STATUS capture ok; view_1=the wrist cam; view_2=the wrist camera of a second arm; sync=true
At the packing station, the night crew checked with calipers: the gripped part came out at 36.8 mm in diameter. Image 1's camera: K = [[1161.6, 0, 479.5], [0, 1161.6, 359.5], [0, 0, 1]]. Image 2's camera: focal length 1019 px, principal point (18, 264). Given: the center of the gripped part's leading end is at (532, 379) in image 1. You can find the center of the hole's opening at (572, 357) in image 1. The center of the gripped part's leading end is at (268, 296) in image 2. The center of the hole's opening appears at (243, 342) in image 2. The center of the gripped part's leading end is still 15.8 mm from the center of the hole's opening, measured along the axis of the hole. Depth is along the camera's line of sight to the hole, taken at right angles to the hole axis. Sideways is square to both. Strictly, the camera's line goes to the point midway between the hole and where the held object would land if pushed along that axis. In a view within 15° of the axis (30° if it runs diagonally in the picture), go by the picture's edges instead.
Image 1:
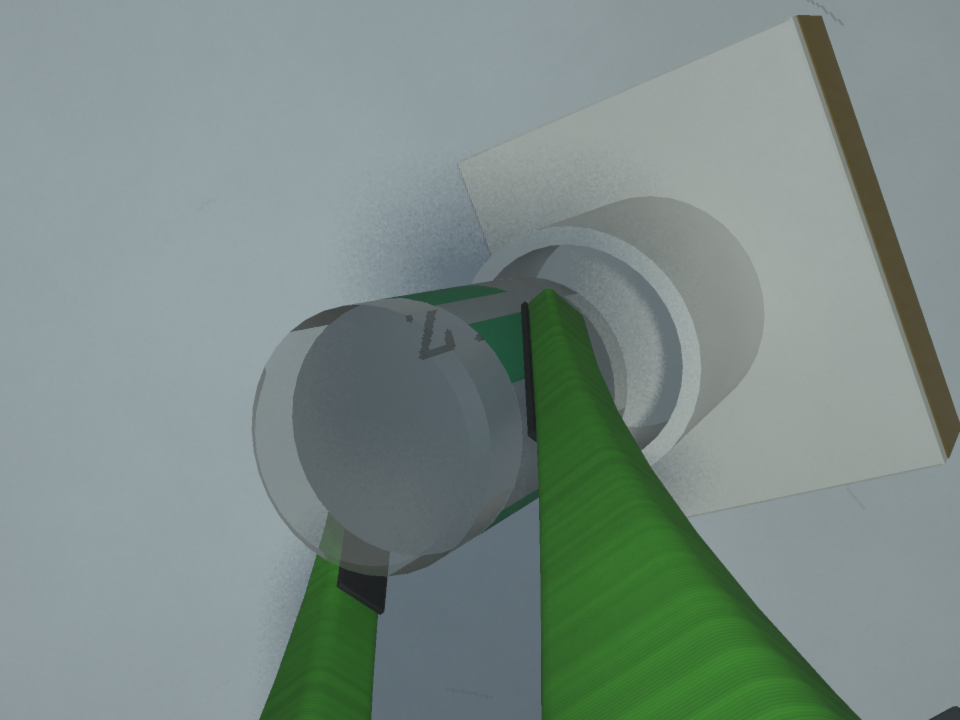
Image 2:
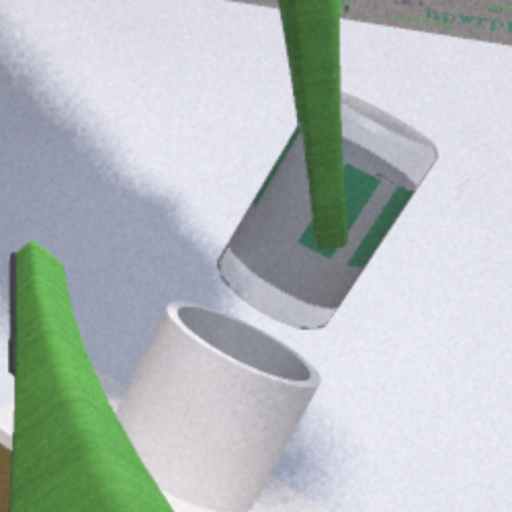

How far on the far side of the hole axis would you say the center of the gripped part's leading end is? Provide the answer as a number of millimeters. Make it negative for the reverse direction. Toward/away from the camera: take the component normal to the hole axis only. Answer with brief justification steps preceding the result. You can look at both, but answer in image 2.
Image 2: leading end at (268, 296), hole at (243, 342)
Image 1: leading end at (532, 379), hole at (572, 357)
Let g be the gap along the axis, d the offset away from image 2's camera, and s the offset to the right in image 2
s ≈ 0.5 mm
In image 2 it looks 15.5 mm out along the axis: 0.97 g + 0.25 d = 15.5
In image 1 it looks 8.2 mm out along the axis: 0.47 g + 0.88 d - 0.05 s = 8.2
Solving: g = 15.7 mm, d = 0.9 mm
Answer: +0.9
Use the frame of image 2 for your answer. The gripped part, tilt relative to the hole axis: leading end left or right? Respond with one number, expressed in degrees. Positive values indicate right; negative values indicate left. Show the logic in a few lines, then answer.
Leading end at (268, 296)
50 mm back along its center line: (360, 150)
If it were straight, that would be at (348, 142)
The difference has a component of 14.5 px right
At about 3.67 px/mm, that's 14.5 / 3.67 = 4.0 mm
Its back end leans asin(4.0 / 50) = 5° that way, so its leading end points left
Answer: -5
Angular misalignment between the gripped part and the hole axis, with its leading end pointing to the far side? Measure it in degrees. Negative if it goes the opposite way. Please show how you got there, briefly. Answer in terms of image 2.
If it were straight, the gripped part would be seen about 78° from end-on
It's seen about 72° from end-on
Its back end leans 78 - 72 = 6° to the near side, so its leading end points to the far side
Answer: +6
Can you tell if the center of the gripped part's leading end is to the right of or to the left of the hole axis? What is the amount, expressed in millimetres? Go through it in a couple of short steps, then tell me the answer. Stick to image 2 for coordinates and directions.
Leading end at (268, 296), hole at (243, 342)
Gap along the axis ≈ 15.8 mm
Pushed straight in, it lands at (245, 342)
Its miss has a component of 1.6 px right
Scale that way ≈ 3.42 px/mm
Offset = 1.6 / 3.42 = 0.5 mm
Answer: right, 0.5 mm
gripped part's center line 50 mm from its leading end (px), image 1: (396, 430)
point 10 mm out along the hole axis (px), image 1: (550, 371)
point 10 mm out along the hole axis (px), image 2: (258, 313)
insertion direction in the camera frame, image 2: [-0.38, 0.88, 0.27]
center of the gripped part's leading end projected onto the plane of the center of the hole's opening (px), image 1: (567, 357)
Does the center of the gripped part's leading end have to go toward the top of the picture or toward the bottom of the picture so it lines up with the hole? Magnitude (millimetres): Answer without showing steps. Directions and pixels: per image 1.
down, 0.5 mm
